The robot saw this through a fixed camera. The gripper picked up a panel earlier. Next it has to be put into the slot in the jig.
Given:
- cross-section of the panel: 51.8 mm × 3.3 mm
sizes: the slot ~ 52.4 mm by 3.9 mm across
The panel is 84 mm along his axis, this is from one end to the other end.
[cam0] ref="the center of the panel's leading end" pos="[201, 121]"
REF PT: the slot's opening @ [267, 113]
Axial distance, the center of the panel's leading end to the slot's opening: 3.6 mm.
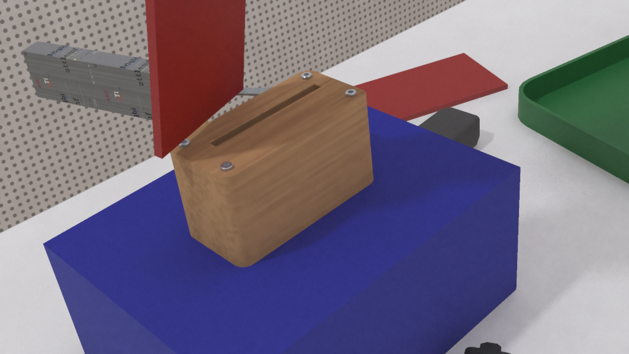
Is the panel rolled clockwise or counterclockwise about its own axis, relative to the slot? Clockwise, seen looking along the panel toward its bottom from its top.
counterclockwise
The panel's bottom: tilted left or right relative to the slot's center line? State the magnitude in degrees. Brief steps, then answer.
Bottom at [201, 121]
30 mm back along its center line: [200, 50]
If it were straight, that would be at [185, 46]
The difference has a component of 14.6 px right
At about 2.92 px/mm, that's 14.6 / 2.92 = 5.0 mm
Its top leans asin(5.0 / 30) = 10° that way, so its bottom points left
Final answer: 10 deg left
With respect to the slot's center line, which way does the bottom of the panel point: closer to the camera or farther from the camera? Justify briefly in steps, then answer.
If it were straight, the panel would be seen about 61° from end-on
It's seen about 54° from end-on
Its top leans 61 - 54 = 7° closer to the camera, so its bottom points farther from the camera
Final answer: farther
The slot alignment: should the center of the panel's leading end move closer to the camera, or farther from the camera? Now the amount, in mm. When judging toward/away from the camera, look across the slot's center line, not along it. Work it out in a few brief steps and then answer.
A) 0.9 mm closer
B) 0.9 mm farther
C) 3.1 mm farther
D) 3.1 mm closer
Bottom at [201, 121], slot at [267, 113]
Gap along the axis ≈ 3.6 mm
Pushed straight in, it lands at [203, 129]
Its miss has a component of 4.2 px closer to the camera
Scale that way ≈ 1.35 px/mm
Offset = 4.2 / 1.35 = 3.1 mm
Final answer: C
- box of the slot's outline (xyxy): [209, 83, 320, 145]
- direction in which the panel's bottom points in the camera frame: [-0.08, 0.77, 0.64]
